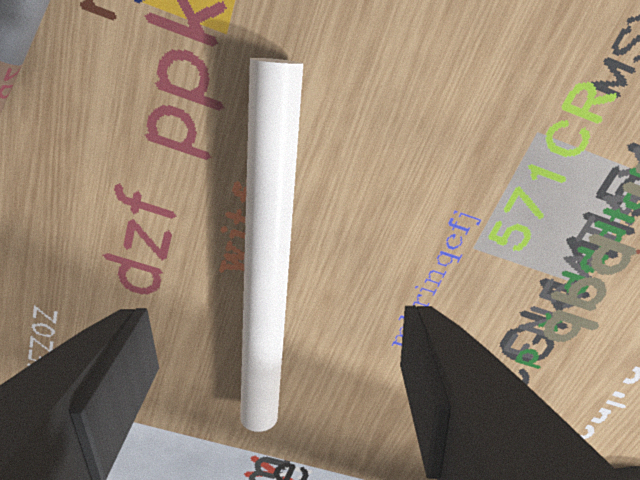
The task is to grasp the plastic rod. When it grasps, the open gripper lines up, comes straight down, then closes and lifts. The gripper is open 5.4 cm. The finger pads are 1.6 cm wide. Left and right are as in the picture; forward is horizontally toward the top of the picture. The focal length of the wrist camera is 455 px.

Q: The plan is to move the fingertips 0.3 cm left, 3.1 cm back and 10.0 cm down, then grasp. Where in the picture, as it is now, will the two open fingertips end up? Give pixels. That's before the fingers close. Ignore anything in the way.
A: (232, 256) and (353, 255)

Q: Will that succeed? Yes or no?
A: Yes

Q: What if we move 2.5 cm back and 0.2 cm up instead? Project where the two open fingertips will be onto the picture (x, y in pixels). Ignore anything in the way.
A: (167, 431) and (395, 429)

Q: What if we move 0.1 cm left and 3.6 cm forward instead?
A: (116, 177) and (409, 173)
